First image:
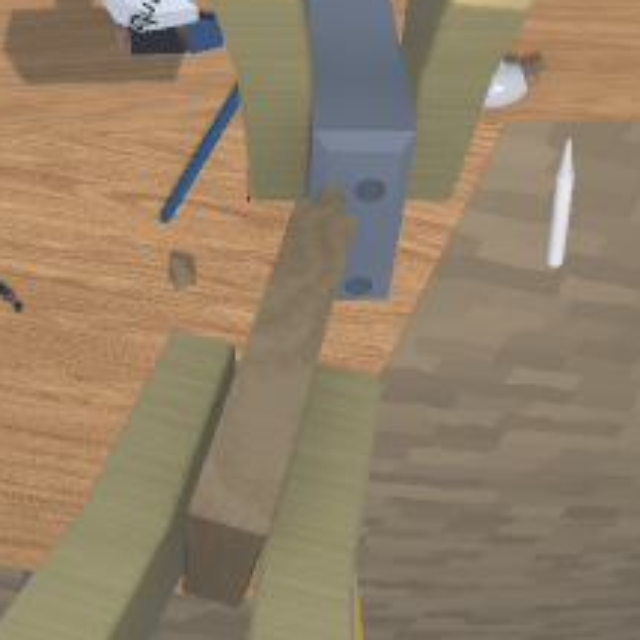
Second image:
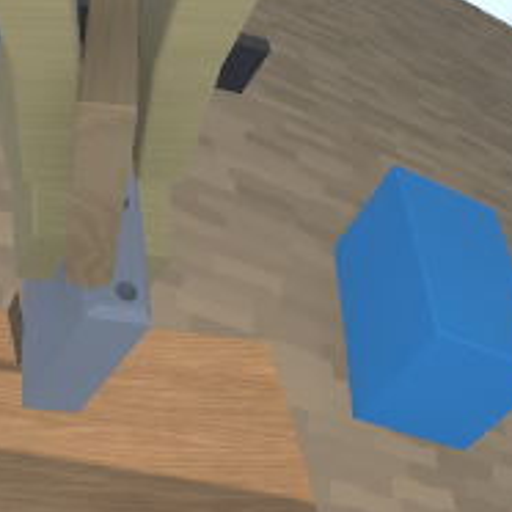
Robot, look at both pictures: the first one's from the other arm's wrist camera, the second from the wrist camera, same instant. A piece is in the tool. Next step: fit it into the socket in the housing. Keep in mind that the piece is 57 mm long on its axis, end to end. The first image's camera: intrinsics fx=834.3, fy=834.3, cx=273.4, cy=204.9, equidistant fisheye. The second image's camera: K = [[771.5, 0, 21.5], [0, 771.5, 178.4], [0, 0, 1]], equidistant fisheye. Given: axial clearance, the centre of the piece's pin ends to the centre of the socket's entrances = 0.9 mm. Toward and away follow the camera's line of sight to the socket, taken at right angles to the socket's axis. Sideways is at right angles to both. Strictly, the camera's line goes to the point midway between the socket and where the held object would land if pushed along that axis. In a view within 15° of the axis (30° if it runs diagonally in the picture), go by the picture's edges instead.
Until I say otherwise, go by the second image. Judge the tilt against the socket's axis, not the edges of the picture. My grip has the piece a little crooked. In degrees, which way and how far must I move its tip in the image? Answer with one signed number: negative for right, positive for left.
13°
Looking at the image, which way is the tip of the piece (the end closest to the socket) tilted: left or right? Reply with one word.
right
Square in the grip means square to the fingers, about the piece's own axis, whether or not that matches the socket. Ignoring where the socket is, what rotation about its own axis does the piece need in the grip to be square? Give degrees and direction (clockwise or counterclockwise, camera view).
7° counterclockwise
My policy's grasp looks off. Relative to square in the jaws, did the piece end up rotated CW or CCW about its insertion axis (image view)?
CW
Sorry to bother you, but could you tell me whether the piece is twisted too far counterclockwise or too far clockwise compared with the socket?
Clockwise
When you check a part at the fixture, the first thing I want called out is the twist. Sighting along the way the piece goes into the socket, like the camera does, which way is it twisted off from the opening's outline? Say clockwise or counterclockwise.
clockwise
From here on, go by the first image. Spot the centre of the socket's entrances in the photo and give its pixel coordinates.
(363, 241)
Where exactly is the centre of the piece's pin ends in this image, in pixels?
(319, 244)
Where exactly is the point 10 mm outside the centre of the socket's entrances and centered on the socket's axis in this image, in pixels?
(368, 289)
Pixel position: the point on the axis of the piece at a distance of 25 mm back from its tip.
(280, 368)
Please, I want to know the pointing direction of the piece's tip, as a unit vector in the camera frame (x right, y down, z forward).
[0.26, -0.70, 0.66]
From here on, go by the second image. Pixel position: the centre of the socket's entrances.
(122, 244)
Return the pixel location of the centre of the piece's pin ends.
(92, 235)
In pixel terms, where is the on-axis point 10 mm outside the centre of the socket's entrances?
(139, 218)
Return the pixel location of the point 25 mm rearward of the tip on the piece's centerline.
(100, 159)
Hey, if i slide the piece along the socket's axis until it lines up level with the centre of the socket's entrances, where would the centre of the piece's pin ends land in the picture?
(90, 237)
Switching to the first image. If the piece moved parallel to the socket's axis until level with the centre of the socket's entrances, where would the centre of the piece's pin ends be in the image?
(319, 240)
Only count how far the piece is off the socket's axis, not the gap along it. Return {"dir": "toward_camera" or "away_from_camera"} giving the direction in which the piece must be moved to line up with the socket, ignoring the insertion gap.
{"dir": "away_from_camera"}
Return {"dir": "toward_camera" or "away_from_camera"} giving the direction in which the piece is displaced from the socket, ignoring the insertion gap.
{"dir": "toward_camera"}
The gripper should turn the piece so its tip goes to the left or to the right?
So the tip goes to the left.
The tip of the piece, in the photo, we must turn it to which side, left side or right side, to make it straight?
left
